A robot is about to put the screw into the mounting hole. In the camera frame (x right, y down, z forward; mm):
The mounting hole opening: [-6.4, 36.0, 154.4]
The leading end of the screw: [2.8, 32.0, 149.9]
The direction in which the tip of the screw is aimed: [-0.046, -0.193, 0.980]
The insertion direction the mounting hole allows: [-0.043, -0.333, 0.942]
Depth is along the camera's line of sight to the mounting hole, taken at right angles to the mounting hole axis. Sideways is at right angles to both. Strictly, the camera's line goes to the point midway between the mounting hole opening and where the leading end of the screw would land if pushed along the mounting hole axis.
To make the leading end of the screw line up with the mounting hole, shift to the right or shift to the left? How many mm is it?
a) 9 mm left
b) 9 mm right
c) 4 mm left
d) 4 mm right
a
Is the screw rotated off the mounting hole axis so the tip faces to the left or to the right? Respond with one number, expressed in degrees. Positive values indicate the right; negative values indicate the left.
-1
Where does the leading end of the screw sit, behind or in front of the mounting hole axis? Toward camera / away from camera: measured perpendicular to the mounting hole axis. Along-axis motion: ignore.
In front
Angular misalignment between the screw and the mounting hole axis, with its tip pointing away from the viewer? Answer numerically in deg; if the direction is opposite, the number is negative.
8
